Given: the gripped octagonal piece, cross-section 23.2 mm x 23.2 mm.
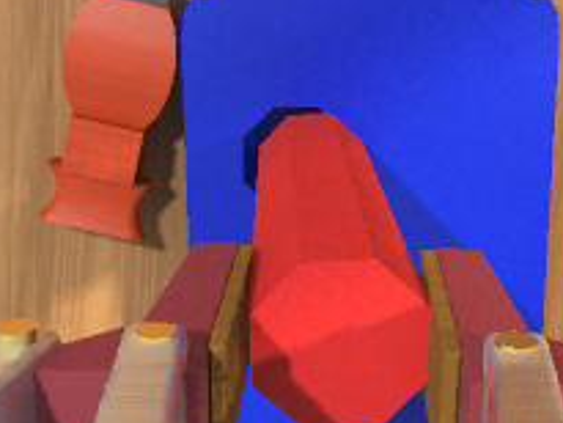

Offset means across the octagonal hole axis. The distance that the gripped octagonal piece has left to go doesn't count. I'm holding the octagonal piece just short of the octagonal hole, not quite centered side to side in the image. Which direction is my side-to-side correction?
Leftward.
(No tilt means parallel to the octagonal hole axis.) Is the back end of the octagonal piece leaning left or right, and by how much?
Right, 3°
